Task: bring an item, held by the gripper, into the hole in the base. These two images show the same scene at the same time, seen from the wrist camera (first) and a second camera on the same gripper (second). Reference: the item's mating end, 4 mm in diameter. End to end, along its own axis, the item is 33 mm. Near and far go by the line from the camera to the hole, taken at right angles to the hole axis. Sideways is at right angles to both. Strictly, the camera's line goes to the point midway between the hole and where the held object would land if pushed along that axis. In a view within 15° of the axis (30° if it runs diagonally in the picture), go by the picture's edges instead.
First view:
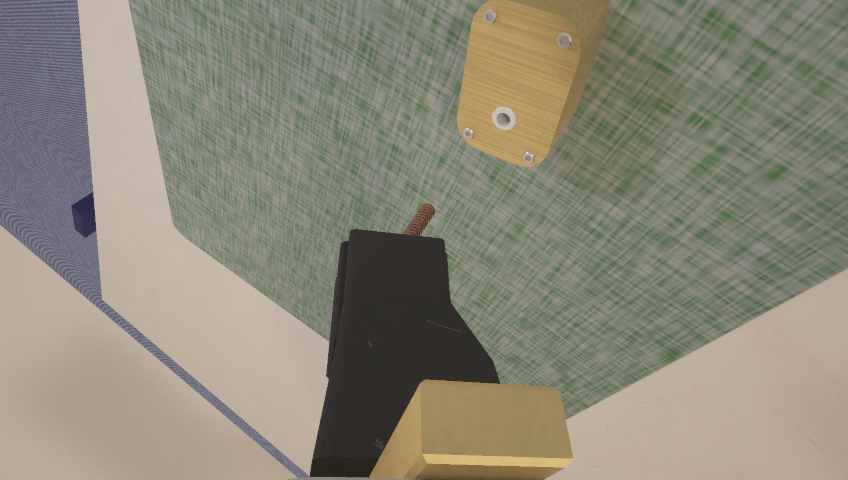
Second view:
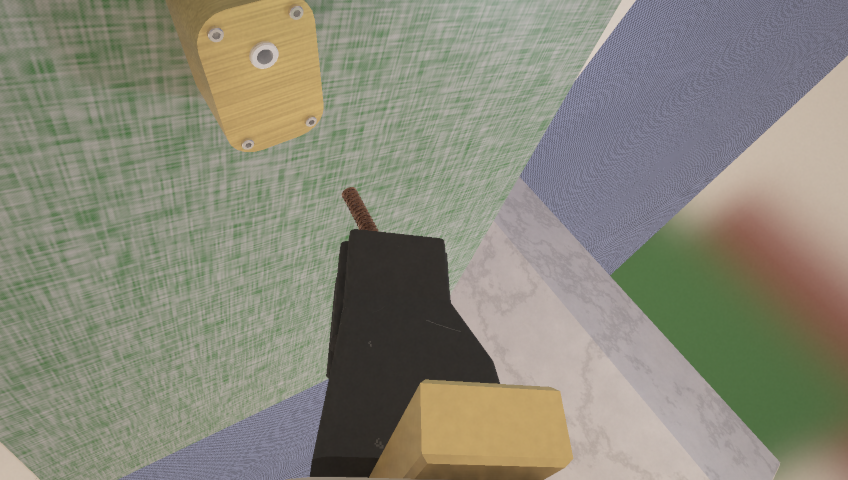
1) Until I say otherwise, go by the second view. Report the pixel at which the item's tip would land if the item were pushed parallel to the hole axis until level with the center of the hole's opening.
[262, 66]
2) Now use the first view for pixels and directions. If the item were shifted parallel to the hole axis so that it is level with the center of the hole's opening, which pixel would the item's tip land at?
[508, 113]
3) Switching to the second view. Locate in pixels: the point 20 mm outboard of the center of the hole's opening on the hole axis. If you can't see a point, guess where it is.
[295, 100]
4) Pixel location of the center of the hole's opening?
[265, 56]
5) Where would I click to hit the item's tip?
[348, 191]
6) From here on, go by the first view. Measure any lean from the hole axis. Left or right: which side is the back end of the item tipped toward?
Right
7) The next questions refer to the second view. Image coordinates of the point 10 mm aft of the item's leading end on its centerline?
[365, 223]
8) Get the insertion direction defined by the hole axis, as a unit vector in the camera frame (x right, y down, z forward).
[-0.54, -0.73, 0.43]
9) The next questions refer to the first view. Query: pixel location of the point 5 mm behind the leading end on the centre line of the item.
[420, 220]
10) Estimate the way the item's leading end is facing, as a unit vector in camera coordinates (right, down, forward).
[0.42, -0.63, 0.65]
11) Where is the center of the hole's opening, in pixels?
[503, 119]
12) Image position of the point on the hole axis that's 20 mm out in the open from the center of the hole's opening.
[476, 151]
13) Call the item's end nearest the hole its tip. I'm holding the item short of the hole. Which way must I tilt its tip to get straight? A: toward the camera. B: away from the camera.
A
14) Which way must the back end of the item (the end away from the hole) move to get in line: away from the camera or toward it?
Away from the camera
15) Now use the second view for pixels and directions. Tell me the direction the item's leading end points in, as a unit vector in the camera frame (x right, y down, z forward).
[-0.46, -0.78, 0.43]
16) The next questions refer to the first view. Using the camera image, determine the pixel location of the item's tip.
[428, 208]
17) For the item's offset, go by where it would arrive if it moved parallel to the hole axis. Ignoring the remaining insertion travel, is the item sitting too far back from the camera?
No.
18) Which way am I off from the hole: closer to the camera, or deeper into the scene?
Closer to the camera.
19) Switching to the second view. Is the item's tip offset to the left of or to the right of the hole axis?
left
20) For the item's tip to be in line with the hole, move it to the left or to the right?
right
